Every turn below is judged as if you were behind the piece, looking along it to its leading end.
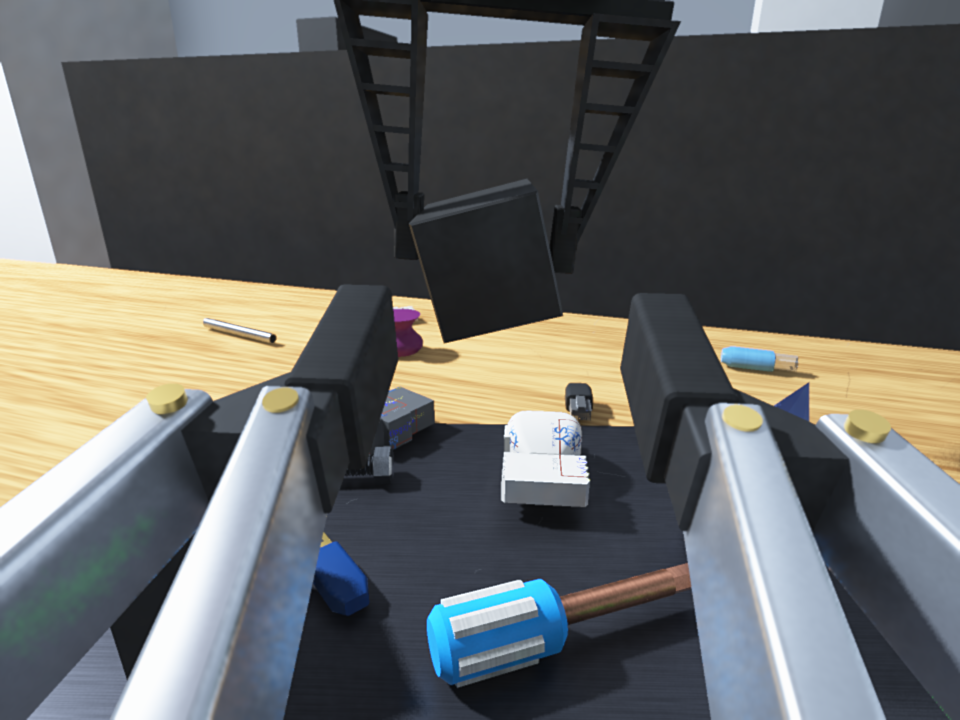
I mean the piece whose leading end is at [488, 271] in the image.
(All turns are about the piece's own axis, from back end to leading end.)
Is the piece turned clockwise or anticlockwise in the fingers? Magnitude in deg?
Clockwise, 18.8°
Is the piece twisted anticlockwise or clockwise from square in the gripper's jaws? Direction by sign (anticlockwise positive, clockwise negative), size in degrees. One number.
-18.8
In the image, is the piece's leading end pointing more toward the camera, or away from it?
Toward
